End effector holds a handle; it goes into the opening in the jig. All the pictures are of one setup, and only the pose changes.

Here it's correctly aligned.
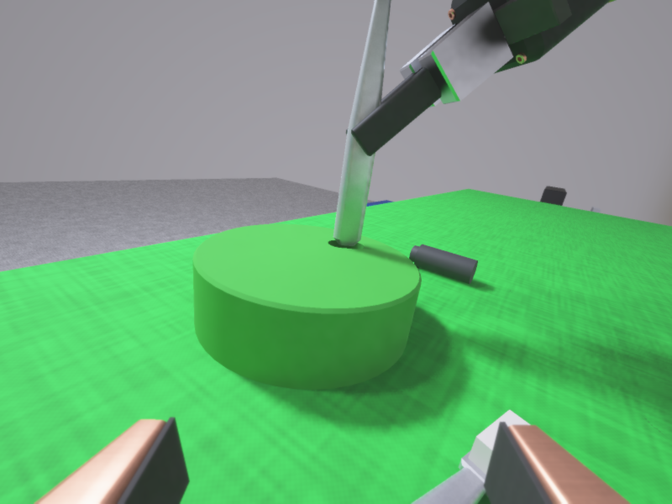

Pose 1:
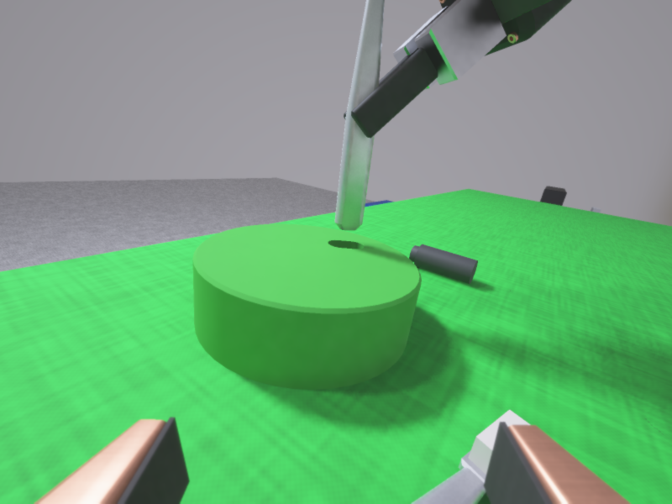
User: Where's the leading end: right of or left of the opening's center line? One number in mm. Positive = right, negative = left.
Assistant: 0

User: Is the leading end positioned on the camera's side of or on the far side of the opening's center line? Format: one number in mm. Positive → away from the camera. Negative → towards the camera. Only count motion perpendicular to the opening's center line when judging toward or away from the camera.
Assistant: 2

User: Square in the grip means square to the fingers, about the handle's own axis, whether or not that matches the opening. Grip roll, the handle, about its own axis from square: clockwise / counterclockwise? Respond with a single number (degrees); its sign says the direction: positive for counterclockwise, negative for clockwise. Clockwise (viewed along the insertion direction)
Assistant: 0.0

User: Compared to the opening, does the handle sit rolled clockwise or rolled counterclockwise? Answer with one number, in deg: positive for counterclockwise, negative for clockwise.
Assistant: 4.2

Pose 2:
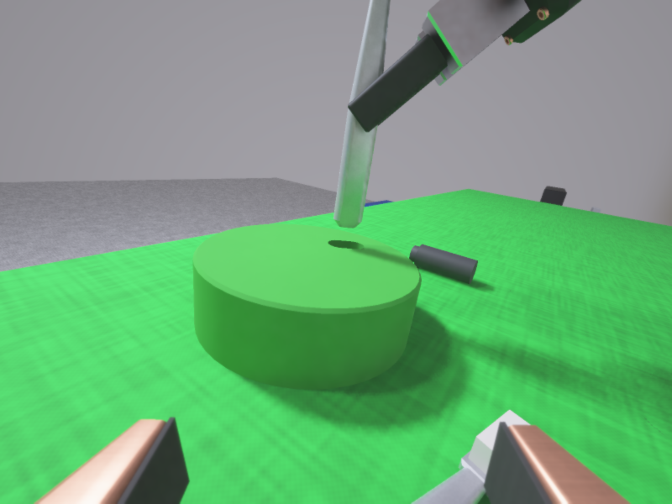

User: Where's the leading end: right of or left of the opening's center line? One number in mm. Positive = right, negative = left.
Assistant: -1

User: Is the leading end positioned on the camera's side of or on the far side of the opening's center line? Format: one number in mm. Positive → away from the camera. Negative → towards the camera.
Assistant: -2

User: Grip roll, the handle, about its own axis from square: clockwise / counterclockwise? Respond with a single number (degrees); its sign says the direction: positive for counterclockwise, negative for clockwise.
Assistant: 14.5

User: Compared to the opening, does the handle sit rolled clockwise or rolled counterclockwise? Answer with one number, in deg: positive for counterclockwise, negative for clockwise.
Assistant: 0.0

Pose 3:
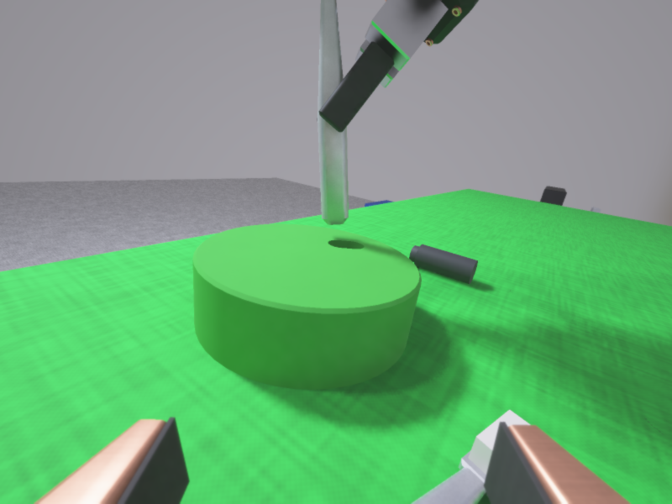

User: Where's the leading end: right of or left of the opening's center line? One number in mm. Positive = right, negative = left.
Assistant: -8

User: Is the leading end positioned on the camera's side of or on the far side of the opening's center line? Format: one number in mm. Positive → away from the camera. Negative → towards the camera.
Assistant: 11

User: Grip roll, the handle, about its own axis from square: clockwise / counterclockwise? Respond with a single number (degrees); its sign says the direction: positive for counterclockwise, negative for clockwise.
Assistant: -0.1

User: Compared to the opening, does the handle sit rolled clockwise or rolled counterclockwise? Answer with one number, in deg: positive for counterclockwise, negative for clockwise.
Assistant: -1.3

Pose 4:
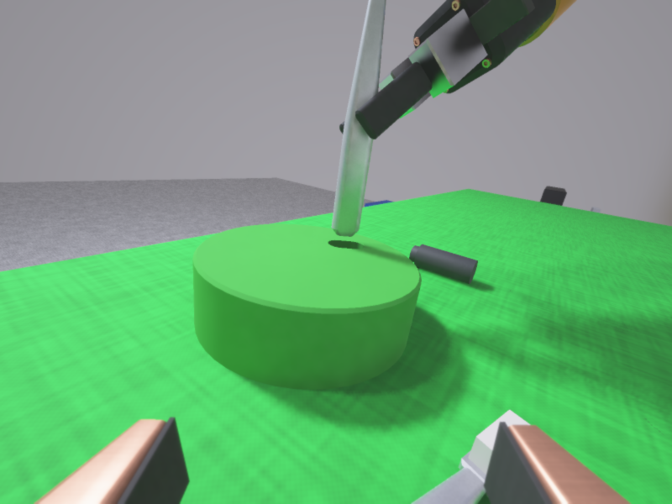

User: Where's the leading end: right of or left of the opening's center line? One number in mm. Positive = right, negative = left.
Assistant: -2

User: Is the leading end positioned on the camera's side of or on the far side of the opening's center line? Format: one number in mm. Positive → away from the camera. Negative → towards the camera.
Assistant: 2

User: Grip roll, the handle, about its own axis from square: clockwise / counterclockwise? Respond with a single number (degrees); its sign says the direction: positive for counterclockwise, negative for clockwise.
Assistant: -12.6

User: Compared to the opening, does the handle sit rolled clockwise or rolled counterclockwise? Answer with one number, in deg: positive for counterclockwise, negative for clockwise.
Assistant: 0.0

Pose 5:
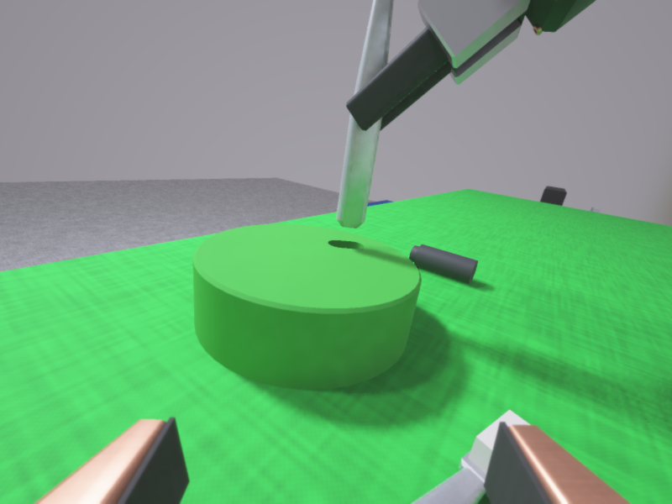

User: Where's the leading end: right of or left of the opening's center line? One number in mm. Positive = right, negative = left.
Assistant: 0

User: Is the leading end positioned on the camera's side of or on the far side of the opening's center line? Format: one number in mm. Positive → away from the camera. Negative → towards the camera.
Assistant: -3

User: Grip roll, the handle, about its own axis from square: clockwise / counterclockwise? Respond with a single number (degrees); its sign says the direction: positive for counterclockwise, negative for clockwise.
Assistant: 31.2

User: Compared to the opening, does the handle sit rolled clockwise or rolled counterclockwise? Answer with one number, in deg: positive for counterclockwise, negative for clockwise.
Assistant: 0.0
